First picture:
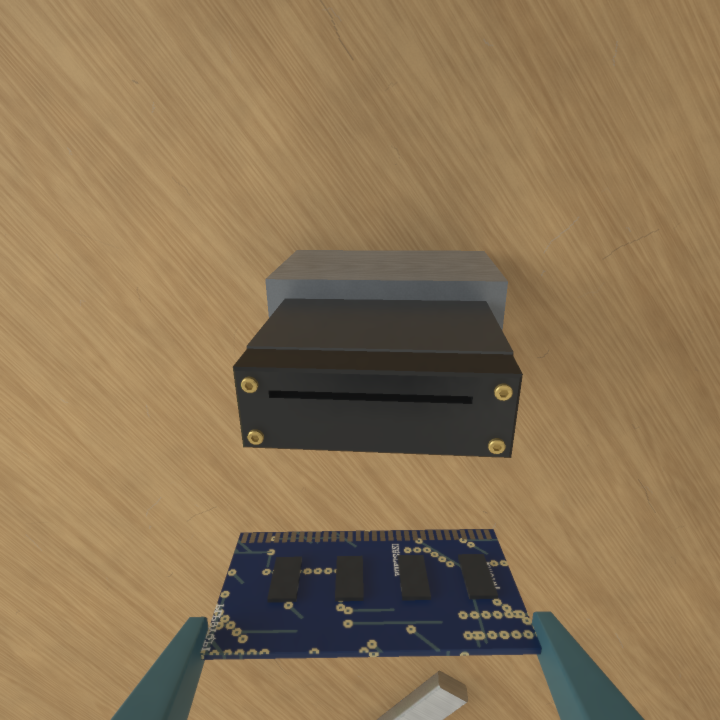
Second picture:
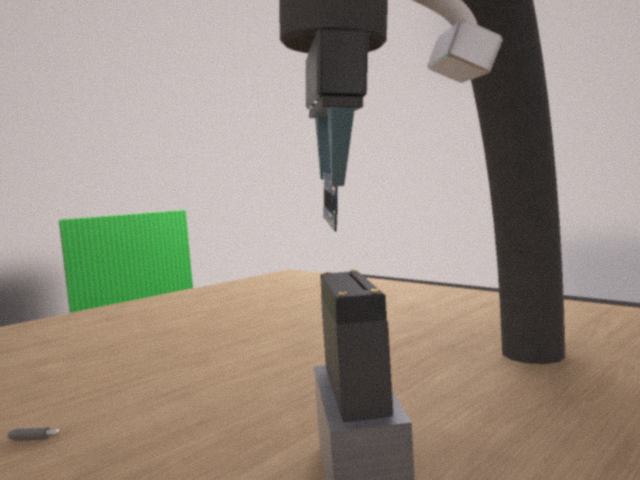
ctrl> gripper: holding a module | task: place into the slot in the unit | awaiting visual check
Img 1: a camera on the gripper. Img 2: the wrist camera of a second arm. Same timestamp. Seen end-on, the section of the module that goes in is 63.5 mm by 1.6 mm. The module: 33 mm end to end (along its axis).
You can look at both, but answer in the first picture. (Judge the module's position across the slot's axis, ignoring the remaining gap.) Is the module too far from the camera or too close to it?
Too far from the camera, by 16 mm.
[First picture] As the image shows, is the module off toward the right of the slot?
Yes
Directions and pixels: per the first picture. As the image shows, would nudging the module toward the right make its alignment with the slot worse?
Yes
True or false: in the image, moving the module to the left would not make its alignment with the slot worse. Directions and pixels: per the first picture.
True
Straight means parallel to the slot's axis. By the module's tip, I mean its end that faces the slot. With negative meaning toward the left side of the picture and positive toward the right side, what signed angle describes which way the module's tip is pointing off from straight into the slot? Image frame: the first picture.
-5°
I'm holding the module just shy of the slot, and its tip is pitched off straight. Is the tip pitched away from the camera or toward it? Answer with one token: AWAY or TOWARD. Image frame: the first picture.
AWAY
